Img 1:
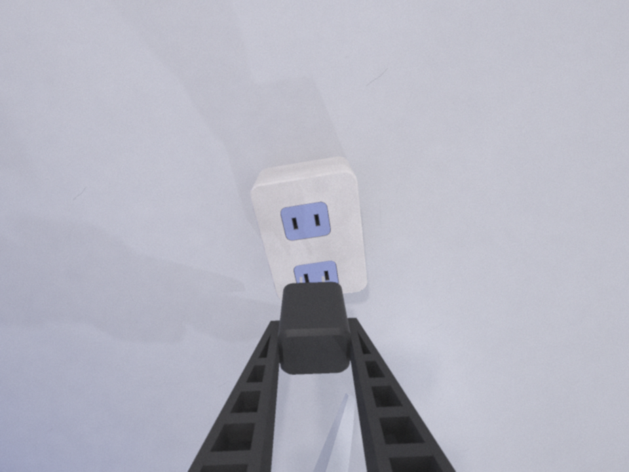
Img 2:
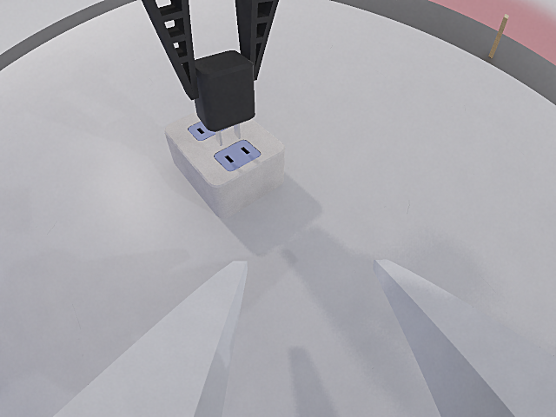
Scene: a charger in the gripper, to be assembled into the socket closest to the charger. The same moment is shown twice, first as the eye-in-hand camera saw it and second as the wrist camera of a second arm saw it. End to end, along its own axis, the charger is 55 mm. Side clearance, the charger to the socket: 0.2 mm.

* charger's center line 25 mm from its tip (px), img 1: [313, 308]
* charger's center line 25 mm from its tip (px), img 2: [224, 107]

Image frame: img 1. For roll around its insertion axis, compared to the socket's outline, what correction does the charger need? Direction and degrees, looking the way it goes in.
Counterclockwise 8°

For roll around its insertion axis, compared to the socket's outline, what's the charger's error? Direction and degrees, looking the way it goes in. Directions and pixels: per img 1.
Clockwise 8°
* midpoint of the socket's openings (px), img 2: [237, 154]
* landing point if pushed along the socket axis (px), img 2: [230, 151]
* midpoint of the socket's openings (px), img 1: [316, 277]
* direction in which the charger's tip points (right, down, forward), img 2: [-0.02, 0.60, 0.80]

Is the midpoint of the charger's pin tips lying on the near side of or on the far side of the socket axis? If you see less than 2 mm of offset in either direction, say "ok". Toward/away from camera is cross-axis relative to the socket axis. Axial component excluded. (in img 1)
near side
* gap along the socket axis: 10.6 mm
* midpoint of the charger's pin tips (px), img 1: [312, 280]

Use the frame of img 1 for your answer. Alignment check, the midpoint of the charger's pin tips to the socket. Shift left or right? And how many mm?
2.7 mm right

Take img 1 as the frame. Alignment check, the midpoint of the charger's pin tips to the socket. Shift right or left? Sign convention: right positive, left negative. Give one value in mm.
2.7
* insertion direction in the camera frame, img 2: [-0.03, 0.59, 0.81]
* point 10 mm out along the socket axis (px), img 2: [236, 143]
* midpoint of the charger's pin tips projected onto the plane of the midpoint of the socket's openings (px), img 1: [311, 270]
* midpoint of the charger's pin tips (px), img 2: [228, 139]
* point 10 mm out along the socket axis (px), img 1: [317, 286]

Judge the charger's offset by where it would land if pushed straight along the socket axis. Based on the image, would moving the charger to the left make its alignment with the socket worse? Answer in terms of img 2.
Yes

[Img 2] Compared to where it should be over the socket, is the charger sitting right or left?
left
